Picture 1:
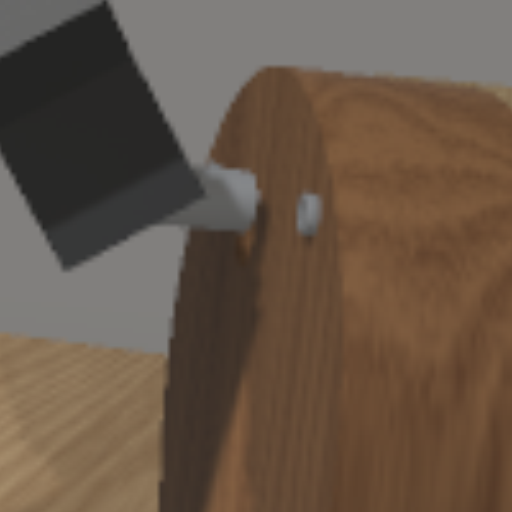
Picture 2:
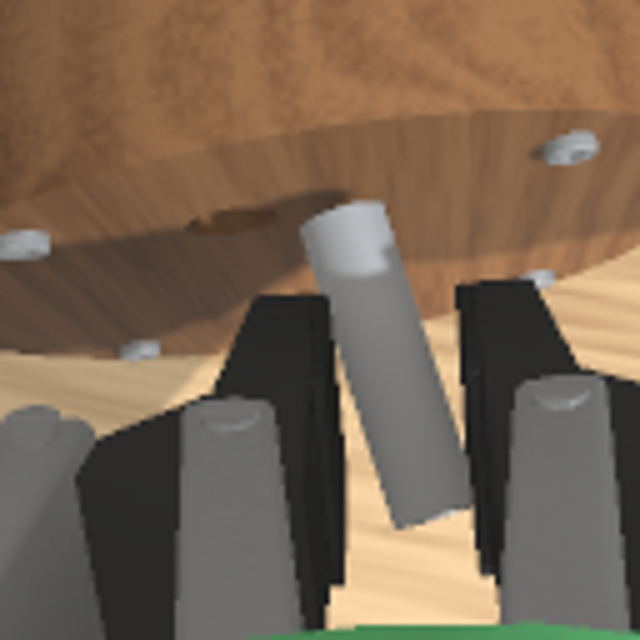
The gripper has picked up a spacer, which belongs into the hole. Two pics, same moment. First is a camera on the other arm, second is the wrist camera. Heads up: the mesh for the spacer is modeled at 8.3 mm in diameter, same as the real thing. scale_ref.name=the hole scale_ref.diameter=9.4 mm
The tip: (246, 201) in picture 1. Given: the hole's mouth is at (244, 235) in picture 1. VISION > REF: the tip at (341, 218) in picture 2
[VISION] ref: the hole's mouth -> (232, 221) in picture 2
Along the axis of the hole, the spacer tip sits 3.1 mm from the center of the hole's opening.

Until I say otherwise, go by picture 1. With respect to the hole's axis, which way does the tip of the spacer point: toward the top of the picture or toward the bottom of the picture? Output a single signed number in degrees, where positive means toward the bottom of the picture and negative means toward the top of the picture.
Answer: -0.3

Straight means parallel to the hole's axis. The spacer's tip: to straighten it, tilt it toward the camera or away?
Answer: Toward, by 7.1°.

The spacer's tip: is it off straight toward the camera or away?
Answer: Away, by 7.1°.

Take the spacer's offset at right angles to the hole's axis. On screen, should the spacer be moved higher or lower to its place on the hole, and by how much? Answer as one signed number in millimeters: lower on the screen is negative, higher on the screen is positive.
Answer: -5 mm

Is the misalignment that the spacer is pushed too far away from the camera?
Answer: No

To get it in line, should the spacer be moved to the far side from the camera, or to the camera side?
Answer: To the far side from the camera, 11 mm.
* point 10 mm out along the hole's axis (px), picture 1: (175, 229)
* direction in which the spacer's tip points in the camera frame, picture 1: [0.94, 0.09, 0.34]
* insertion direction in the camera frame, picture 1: [0.97, 0.10, 0.22]
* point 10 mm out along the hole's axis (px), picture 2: (247, 318)
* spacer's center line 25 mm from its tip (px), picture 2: (422, 468)
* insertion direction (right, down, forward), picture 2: [-0.19, -0.89, 0.42]
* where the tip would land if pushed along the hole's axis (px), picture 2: (336, 187)
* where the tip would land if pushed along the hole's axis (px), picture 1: (268, 203)

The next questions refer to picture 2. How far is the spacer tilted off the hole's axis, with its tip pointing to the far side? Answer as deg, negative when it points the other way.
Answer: 0.6
